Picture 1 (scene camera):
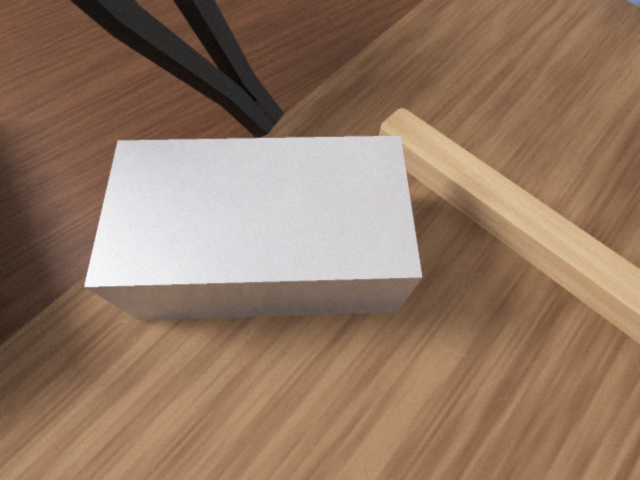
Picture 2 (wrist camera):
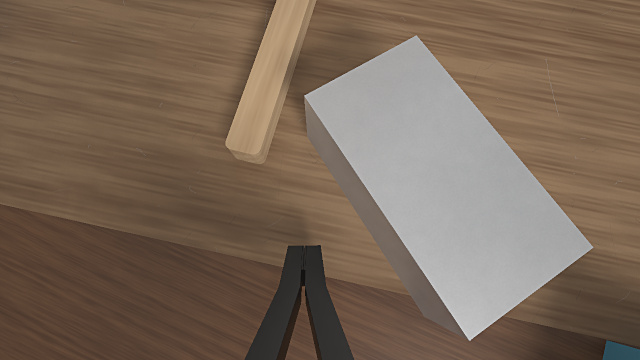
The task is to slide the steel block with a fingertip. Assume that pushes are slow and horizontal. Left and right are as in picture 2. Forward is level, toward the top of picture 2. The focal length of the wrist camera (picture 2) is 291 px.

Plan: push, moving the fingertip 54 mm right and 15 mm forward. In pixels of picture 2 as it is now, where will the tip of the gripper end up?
(408, 224)

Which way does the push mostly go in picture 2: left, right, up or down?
right

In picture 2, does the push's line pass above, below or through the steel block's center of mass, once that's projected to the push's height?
Below it

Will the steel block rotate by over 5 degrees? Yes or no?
Yes
